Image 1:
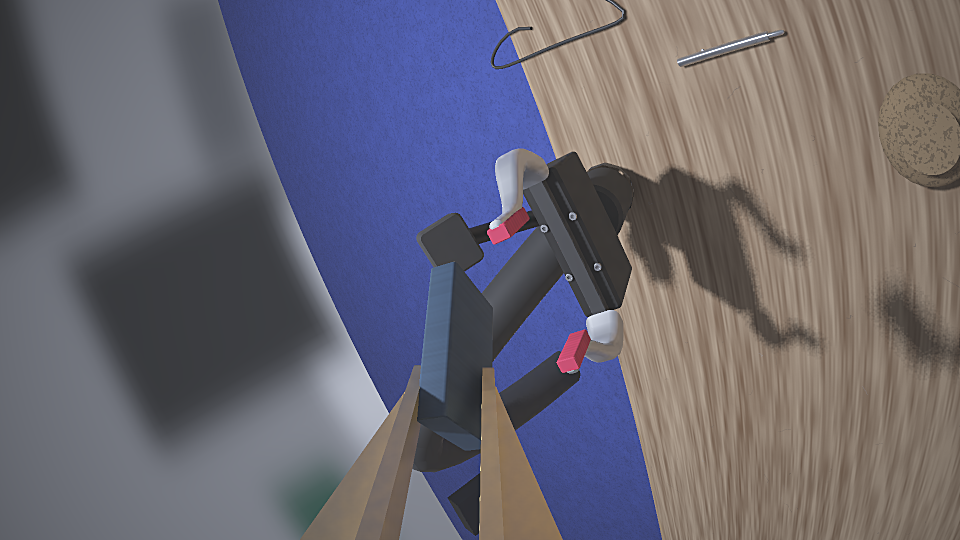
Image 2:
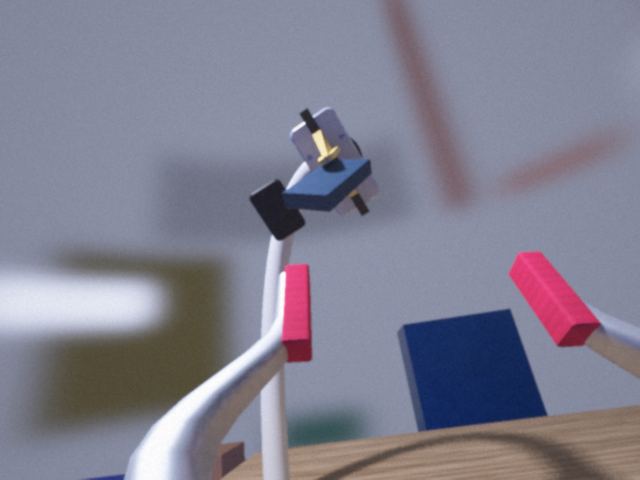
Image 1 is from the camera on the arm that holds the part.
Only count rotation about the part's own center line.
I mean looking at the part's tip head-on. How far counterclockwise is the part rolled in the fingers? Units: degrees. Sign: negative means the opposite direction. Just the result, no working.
-26
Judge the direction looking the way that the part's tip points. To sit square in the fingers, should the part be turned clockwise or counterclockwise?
Clockwise
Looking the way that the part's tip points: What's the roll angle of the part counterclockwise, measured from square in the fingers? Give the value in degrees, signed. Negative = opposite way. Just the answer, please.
26
